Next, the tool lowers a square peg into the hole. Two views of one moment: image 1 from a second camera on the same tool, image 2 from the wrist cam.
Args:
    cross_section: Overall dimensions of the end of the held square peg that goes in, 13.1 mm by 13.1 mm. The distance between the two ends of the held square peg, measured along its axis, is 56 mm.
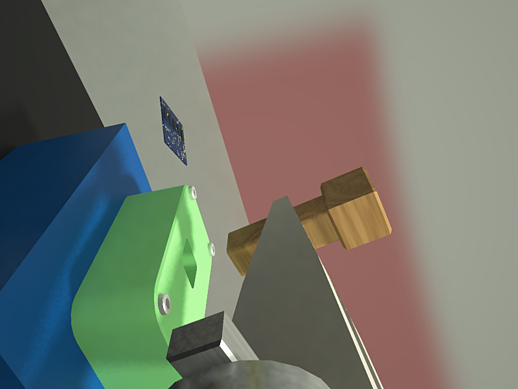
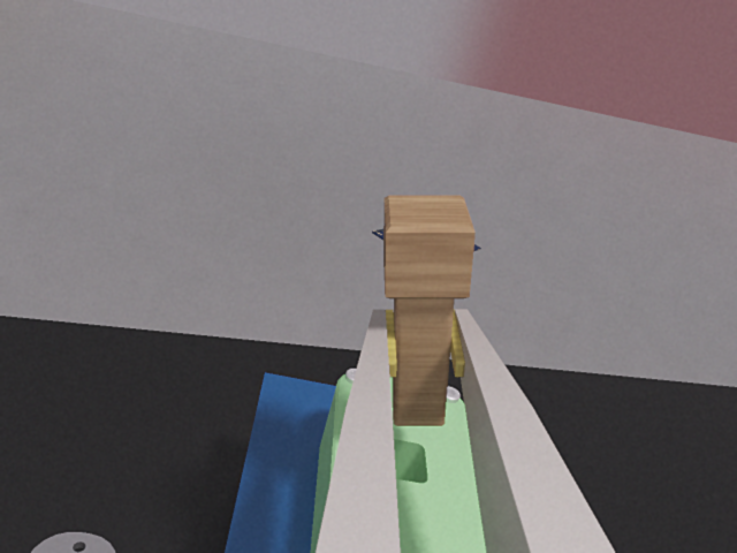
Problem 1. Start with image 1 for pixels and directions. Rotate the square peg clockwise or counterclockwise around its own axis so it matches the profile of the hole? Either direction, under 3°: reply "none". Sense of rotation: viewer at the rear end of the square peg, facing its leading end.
none
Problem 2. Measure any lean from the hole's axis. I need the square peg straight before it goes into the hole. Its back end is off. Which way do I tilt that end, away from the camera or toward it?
Away from the camera.
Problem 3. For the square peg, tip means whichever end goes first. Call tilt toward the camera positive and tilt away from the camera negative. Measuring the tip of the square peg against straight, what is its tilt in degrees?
-9°
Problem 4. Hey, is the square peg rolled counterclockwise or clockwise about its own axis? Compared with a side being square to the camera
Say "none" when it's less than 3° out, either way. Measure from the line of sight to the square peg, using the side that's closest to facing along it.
Counterclockwise
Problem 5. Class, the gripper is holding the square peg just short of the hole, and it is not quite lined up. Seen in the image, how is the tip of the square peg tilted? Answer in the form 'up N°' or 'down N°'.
down 10°
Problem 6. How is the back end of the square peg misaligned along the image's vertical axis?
Tilted up
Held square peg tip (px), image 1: (235, 254)
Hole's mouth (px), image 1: (189, 263)
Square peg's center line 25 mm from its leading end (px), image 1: (296, 230)
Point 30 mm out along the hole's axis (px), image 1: (267, 249)
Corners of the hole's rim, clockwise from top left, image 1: (186, 236), (197, 265), (193, 291), (181, 260)
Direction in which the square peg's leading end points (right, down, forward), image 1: [-0.90, 0.38, 0.21]
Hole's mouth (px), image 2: (400, 459)
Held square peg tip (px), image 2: (417, 408)
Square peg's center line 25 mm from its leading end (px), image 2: (421, 328)
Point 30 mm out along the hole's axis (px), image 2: (431, 372)
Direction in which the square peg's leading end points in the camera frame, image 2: [0.00, 0.87, 0.49]
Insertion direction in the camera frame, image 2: [-0.23, 0.85, 0.47]
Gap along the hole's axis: 17.8 mm
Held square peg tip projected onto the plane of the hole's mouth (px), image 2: (400, 458)
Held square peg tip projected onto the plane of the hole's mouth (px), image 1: (189, 262)
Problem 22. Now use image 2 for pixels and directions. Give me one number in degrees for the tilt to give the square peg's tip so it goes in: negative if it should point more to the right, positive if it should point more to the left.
+13°
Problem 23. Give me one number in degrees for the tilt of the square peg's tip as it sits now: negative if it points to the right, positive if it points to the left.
-13°
